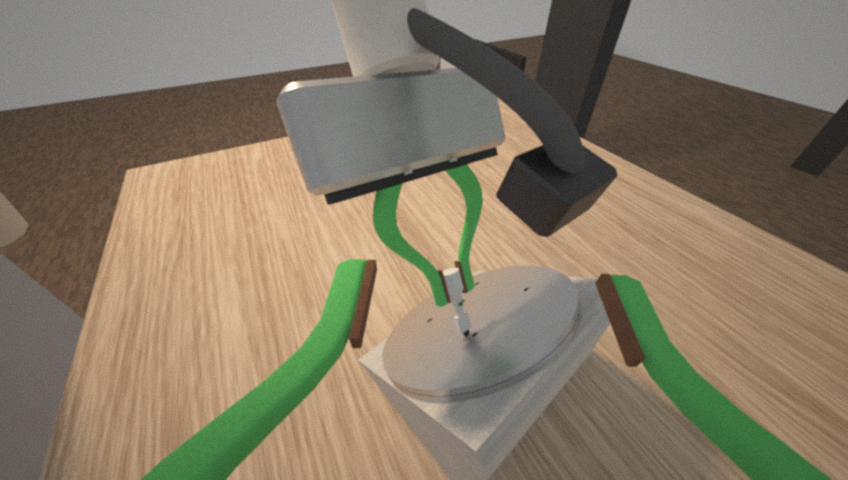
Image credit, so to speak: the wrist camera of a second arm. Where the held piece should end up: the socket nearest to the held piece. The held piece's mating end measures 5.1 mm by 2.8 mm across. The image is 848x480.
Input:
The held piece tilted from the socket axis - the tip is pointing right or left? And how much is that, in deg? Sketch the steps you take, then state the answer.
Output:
Tip at (466, 335)
30 mm back along its center line: (455, 296)
If it were straight, that would be at (449, 298)
The difference has a component of 6.8 px right
At about 1.49 px/mm, that's 6.8 / 1.49 = 4.6 mm
Its rear end leans asin(4.6 / 30) = 9° that way, so its tip points left
Final answer: 9 degrees left
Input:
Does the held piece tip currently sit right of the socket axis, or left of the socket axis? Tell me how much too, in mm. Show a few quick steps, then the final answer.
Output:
Tip at (466, 335), socket at (474, 334)
Gap along the axis ≈ 0.4 mm
Pushed straight in, it lands at (466, 336)
Its miss has a component of 8.2 px left
Scale that way ≈ 1.46 px/mm
Offset = 8.2 / 1.46 = 5.6 mm
Final answer: 5.6 mm left
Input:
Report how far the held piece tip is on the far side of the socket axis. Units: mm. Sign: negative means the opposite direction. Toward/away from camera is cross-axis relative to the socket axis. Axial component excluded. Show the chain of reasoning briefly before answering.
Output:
Tip at (466, 335), socket at (474, 334)
Gap along the axis ≈ 0.4 mm
Pushed straight in, it lands at (466, 336)
Its miss has a component of 1.7 px farther from the camera
Scale that way ≈ 0.77 px/mm
Offset = 1.7 / 0.77 = 2.2 mm
Final answer: 2.2
